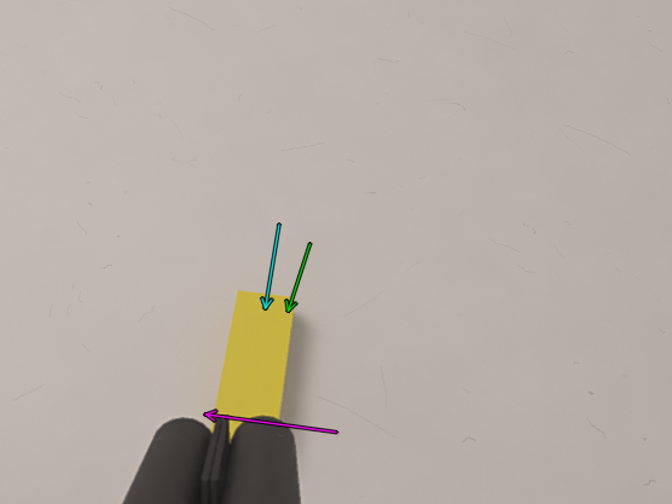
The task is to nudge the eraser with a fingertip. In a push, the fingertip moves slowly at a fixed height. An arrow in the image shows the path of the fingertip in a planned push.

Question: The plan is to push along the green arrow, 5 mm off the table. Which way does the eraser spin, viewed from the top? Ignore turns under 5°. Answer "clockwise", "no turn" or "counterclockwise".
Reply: no turn
